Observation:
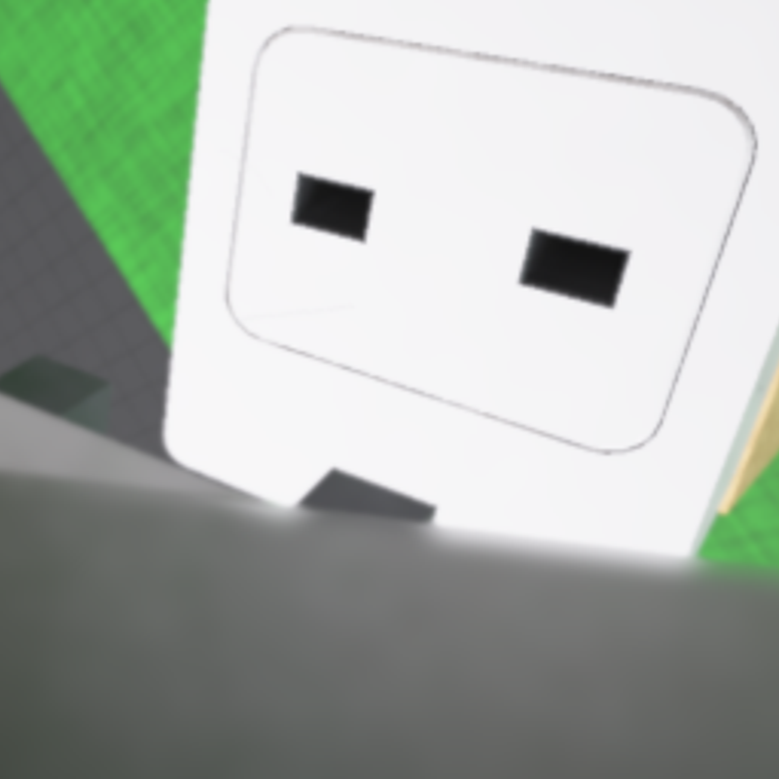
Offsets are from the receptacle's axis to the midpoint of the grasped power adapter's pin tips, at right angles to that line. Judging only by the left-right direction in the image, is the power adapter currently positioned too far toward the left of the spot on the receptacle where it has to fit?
No
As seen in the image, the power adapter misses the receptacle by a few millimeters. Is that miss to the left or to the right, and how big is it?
To the right, 2 mm
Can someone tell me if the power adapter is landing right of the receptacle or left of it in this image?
It's landing right of it.
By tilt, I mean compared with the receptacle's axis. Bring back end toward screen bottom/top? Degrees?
Toward screen bottom, 3°
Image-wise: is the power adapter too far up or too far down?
Too far up
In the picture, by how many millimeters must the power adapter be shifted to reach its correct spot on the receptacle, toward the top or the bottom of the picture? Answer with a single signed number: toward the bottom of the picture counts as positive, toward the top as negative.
+2 mm
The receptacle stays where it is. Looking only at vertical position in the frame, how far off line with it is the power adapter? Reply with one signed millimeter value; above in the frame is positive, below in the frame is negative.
+2 mm
